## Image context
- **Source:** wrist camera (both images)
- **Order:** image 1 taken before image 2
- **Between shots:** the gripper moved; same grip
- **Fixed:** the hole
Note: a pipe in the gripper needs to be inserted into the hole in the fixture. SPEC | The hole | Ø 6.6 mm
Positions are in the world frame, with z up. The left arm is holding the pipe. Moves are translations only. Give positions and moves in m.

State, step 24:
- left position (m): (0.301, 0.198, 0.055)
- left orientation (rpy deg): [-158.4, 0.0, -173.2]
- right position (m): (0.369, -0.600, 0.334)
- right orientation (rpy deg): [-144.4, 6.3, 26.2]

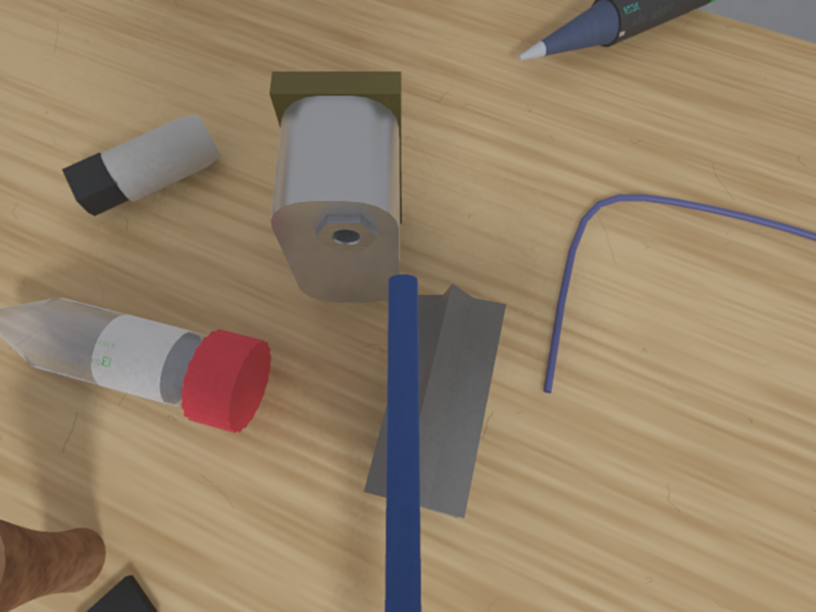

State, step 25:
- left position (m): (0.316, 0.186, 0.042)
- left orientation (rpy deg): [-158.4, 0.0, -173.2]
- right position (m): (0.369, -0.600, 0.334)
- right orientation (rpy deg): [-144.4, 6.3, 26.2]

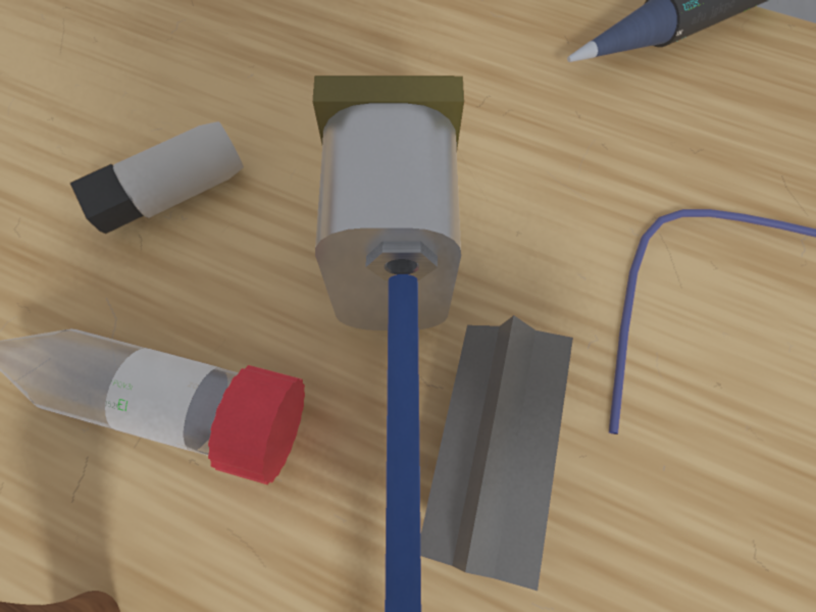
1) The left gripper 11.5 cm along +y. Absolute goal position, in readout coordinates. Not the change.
(0.316, 0.301, 0.042)
